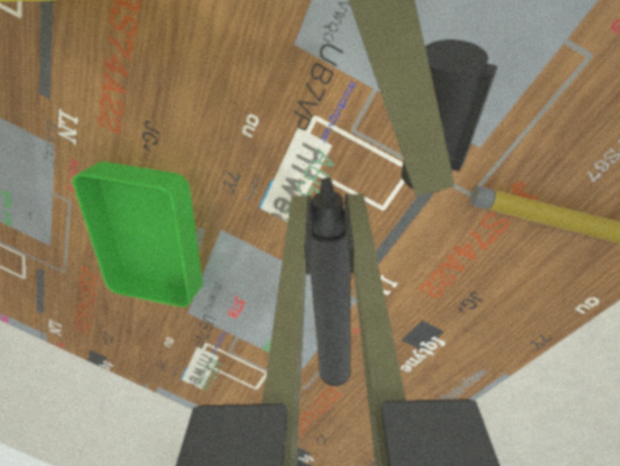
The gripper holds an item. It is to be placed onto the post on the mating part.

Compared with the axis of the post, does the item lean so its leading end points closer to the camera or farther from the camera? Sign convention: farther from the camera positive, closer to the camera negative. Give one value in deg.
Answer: 14.5

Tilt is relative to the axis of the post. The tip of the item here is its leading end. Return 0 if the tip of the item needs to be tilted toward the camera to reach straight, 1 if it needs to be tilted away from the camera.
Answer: 0

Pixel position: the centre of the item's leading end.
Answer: x=424, y=175

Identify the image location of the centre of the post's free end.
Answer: x=326, y=180

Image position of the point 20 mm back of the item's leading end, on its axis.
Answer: x=436, y=125

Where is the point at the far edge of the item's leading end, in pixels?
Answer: x=423, y=159

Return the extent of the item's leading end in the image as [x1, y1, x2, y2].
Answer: [400, 159, 449, 193]

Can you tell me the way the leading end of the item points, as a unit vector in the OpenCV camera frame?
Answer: [0.05, 0.63, 0.77]

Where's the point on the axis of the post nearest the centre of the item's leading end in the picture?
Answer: x=326, y=175

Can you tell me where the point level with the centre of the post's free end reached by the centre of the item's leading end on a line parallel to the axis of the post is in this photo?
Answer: x=424, y=181
